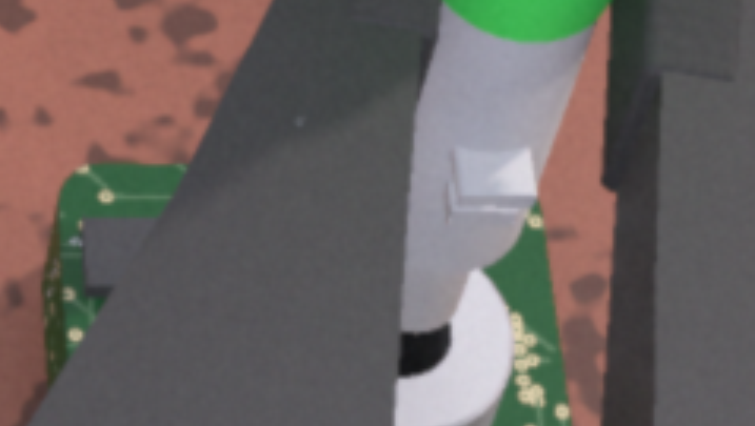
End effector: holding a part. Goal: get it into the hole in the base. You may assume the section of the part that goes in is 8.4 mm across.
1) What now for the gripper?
It's lined up and straight, so slide it straight in.
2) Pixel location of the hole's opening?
[397, 329]
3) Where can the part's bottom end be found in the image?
[410, 290]
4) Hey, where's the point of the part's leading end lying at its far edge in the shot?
[423, 252]
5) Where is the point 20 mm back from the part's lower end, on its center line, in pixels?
[453, 162]
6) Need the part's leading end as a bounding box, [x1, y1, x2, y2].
[363, 250, 457, 331]
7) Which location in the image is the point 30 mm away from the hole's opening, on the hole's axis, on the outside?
[460, 138]
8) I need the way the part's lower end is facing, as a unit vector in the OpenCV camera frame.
[-0.09, 0.61, 0.79]
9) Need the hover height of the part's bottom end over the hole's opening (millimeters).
6.6
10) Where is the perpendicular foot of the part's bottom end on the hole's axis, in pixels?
[410, 290]
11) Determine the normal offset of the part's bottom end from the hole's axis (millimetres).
0.1
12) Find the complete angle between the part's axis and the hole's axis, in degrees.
0
